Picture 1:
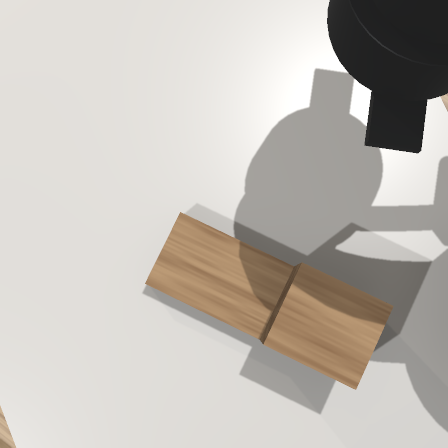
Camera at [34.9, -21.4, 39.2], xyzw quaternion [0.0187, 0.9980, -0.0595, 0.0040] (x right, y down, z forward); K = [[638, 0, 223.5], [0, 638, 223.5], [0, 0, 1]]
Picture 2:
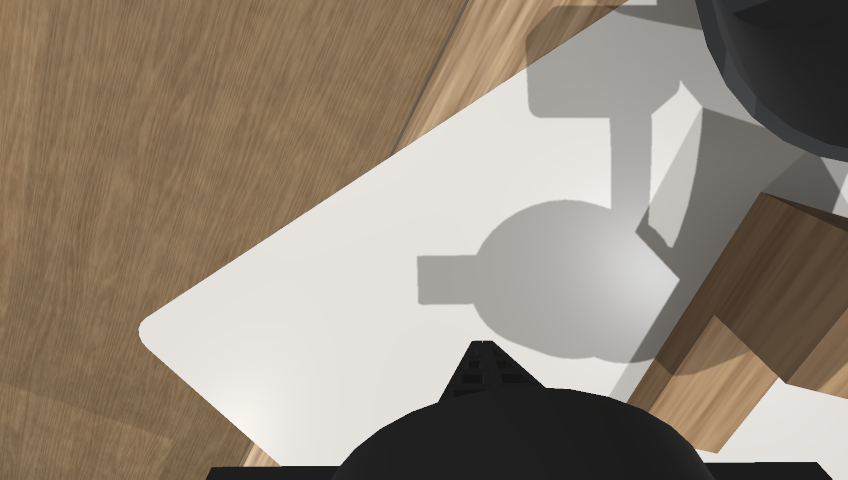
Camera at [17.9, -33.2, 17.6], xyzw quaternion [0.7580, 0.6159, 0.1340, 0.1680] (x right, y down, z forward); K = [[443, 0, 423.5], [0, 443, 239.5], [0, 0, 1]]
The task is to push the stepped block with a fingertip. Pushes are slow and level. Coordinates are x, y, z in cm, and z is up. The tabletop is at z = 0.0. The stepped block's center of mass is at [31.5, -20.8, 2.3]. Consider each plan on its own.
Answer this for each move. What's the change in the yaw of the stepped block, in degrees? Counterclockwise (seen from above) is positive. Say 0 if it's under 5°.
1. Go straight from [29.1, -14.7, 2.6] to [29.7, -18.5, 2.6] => 18
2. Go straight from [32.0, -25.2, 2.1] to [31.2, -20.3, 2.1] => -25
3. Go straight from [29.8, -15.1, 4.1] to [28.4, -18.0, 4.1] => 16
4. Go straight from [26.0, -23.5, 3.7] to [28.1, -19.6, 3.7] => -21
